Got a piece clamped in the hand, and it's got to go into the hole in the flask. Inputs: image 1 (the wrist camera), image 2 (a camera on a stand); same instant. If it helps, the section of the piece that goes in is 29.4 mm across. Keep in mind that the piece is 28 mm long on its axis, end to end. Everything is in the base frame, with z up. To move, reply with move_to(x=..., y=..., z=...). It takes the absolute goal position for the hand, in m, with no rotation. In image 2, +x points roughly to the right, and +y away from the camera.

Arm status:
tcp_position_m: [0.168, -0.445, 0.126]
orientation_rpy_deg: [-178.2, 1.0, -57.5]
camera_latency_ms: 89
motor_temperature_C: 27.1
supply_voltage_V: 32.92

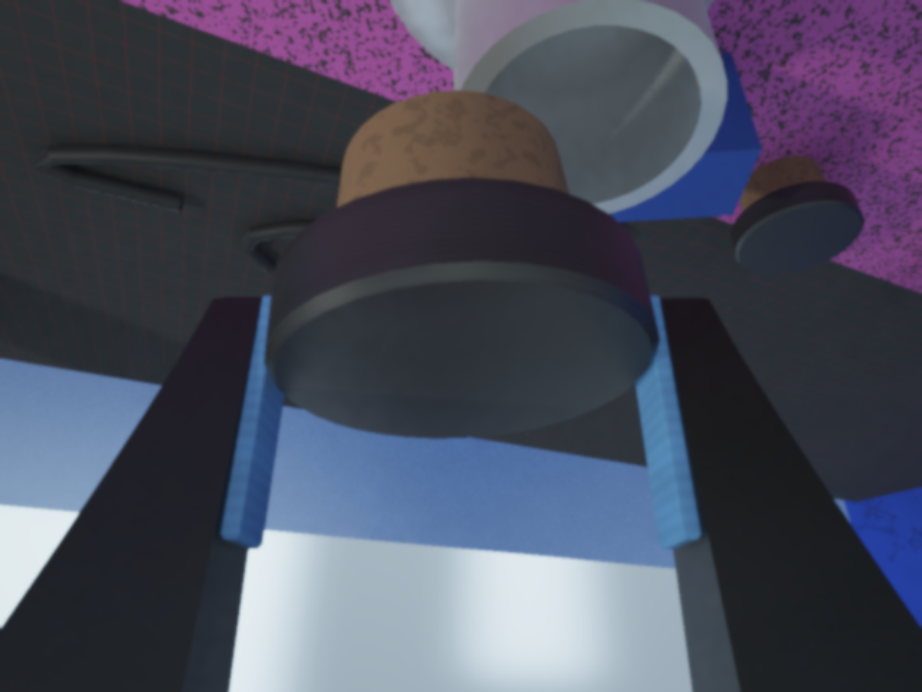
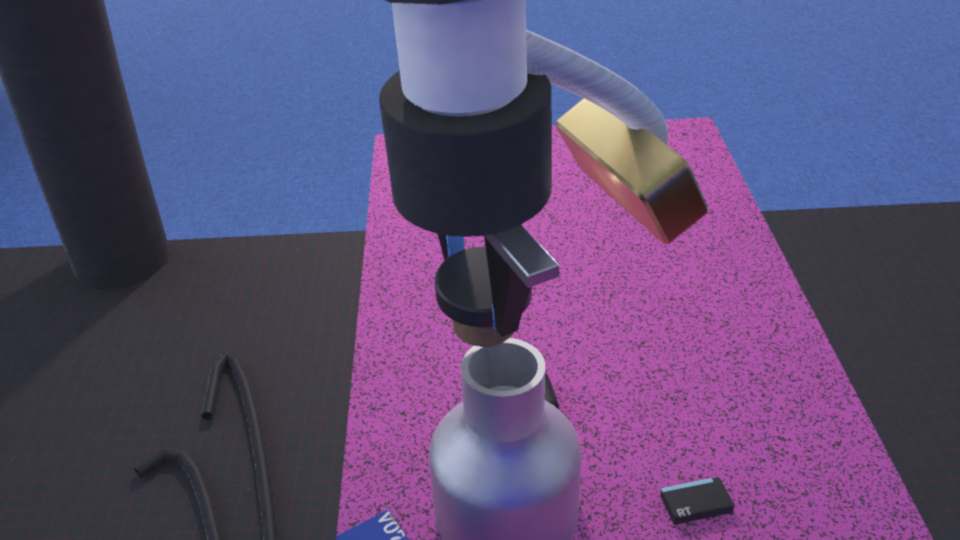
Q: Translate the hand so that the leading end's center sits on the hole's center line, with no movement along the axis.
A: move_to(x=0.177, y=-0.460, z=0.126)
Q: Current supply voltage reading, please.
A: 32.92 V
